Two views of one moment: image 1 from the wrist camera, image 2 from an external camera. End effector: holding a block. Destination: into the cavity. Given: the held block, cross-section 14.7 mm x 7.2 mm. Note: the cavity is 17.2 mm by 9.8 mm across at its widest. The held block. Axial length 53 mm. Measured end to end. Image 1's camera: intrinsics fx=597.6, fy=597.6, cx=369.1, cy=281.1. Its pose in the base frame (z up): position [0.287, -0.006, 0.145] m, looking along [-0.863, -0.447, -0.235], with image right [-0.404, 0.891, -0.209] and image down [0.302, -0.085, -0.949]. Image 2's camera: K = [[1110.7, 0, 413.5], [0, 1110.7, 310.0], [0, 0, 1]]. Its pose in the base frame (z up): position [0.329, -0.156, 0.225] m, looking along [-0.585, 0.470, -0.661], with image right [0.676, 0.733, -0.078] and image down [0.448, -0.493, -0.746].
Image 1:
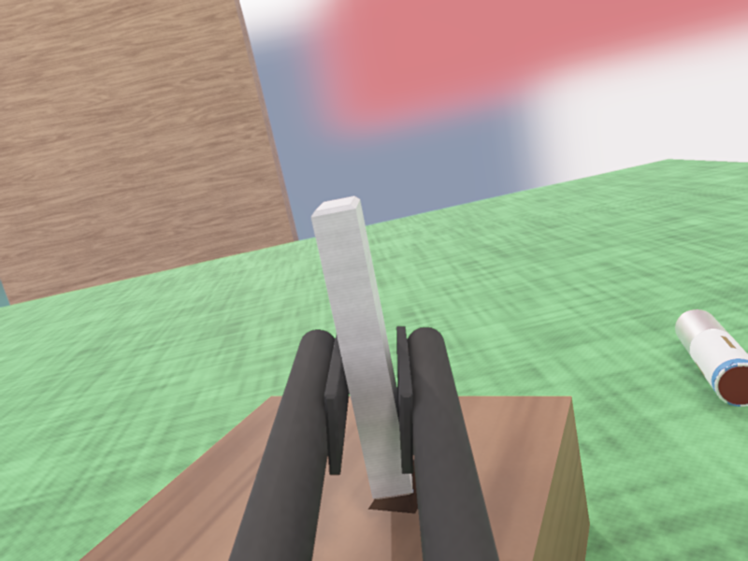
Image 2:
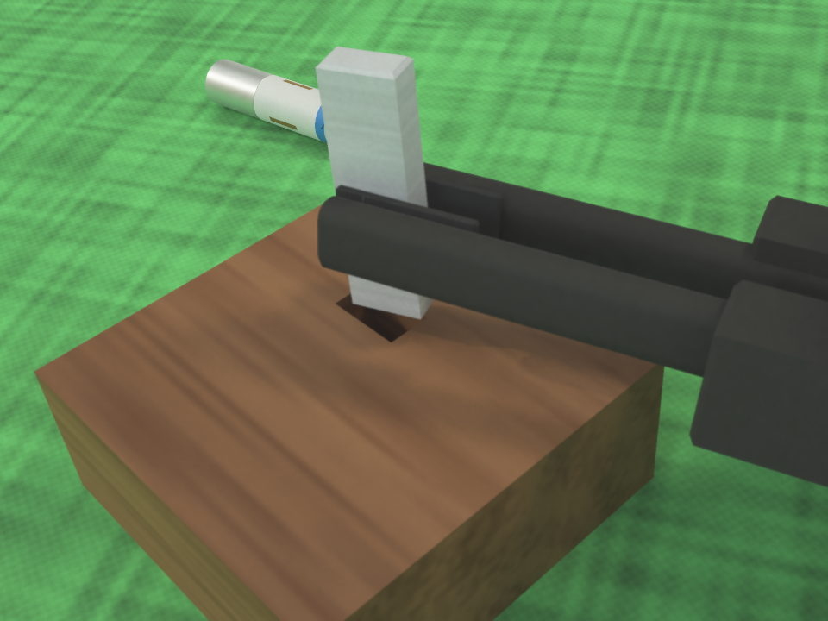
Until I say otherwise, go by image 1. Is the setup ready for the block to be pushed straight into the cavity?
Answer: Not yet. Twist the block 23° clockwise, as seen from its tail end. Move the block 2.4 mm right and 4.3 mm farther from the camera. Then slide it straight in.
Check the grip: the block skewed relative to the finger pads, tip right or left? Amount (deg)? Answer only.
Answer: 9° right
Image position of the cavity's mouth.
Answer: (407, 484)
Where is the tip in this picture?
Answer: (393, 476)
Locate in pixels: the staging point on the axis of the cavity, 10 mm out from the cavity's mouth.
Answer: (397, 439)
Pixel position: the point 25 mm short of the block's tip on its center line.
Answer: (367, 354)
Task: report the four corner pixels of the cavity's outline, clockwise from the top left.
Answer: (400, 458), (443, 460), (415, 513), (367, 509)
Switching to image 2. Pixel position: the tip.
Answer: (394, 302)
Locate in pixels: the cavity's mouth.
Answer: (380, 310)
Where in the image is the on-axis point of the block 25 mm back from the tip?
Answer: (381, 197)
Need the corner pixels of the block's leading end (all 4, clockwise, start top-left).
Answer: (371, 287), (431, 301), (419, 319), (358, 304)
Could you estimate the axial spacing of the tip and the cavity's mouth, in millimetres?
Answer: 4.9
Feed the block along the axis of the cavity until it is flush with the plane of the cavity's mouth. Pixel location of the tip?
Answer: (397, 321)
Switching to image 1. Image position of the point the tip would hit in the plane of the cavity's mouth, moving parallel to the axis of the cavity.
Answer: (398, 499)
